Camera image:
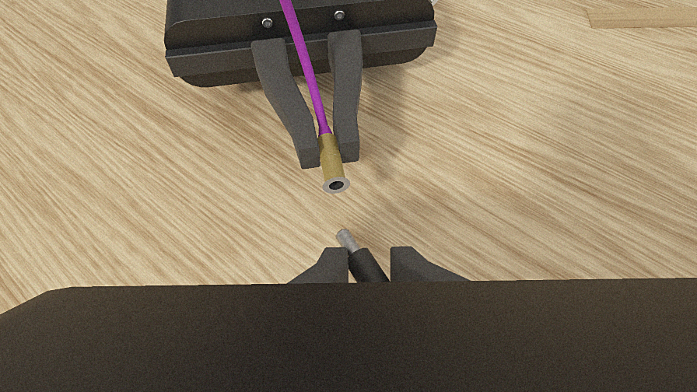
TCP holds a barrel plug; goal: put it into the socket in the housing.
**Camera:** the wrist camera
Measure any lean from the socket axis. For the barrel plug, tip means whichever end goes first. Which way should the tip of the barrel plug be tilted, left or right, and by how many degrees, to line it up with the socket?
Right, 19 degrees
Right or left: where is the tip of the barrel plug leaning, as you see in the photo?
left
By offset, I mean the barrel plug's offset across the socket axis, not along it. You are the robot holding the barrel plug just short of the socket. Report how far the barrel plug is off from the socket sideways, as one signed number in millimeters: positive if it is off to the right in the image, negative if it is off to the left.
-1.9 mm
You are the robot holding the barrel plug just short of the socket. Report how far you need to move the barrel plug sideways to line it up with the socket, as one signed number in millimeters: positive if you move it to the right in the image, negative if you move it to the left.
+1.9 mm
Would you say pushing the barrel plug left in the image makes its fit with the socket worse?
Yes
